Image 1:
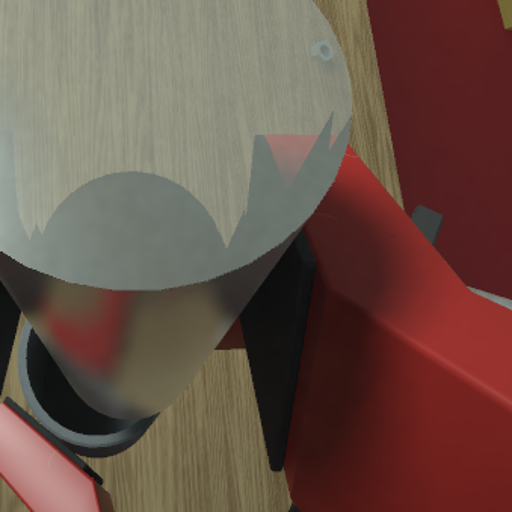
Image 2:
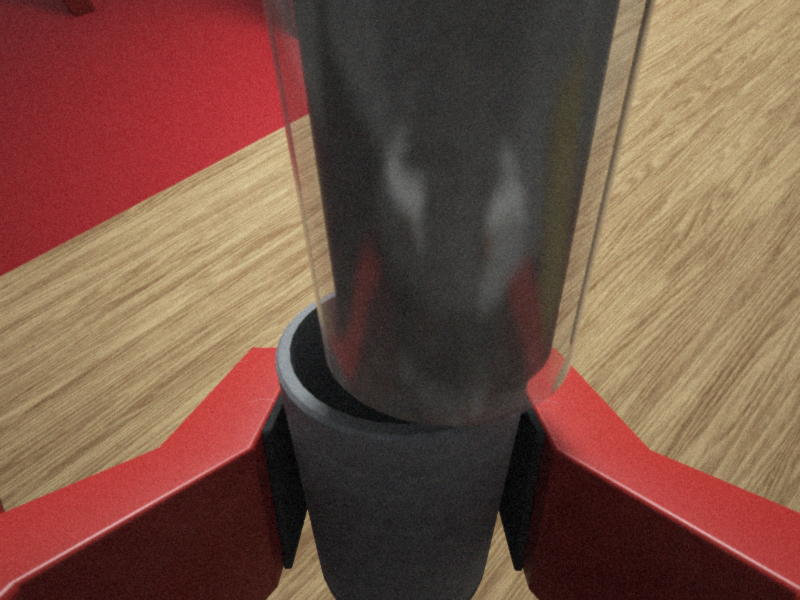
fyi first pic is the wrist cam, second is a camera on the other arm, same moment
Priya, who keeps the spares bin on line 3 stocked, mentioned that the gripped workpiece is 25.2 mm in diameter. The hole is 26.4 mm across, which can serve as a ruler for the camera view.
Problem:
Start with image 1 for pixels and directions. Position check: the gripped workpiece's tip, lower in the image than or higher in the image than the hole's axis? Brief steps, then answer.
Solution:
Tip at (129, 338), hole at (98, 350)
Gap along the axis ≈ 2.2 mm
Pushed straight in, it lands at (129, 341)
Its miss has a component of 9.1 px toward the top of the picture
Scale that way ≈ 5.98 px/mm
Offset = 9.1 / 5.98 = 1.5 mm
So: higher
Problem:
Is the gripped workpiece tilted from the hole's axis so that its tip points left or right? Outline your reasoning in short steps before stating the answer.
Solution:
Tip at (129, 338)
50 mm back along its center line: (131, 257)
If it were straight, that would be at (147, 247)
The difference has a component of 16.4 px left
At about 8.87 px/mm, that's 16.4 / 8.87 = 1.8 mm
Its back end leans asin(1.8 / 50) = 2° that way, so its tip points right
So: right
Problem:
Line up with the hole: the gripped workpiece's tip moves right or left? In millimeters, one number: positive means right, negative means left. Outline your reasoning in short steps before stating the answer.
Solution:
Tip at (129, 338), hole at (98, 350)
Gap along the axis ≈ 2.2 mm
Pushed straight in, it lands at (129, 341)
Its miss has a component of 30.2 px right
Scale that way ≈ 5.43 px/mm
Offset = 30.2 / 5.43 = 5.6 mm
So: -5.6
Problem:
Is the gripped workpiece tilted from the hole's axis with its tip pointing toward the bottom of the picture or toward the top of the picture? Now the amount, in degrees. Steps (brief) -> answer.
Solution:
Tip at (129, 338)
50 mm back along its center line: (131, 257)
If it were straight, that would be at (147, 247)
The difference has a component of 10.0 px toward the bottom of the picture
At about 8.93 px/mm, that's 10.0 / 8.93 = 1.1 mm
Its back end leans asin(1.1 / 50) = 1° that way, so its tip points toward the top of the picture
So: up, 1°
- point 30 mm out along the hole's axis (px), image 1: (98, 309)
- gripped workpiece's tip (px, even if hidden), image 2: (443, 340)
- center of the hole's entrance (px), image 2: (403, 335)
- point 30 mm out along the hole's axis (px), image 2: (403, 29)
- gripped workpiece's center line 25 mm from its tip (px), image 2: (448, 71)
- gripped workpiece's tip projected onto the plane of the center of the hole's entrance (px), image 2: (442, 356)
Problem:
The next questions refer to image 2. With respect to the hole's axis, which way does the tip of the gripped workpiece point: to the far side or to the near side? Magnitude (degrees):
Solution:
near side, 1°
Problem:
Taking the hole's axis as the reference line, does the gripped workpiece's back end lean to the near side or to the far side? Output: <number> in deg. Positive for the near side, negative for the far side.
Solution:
-1
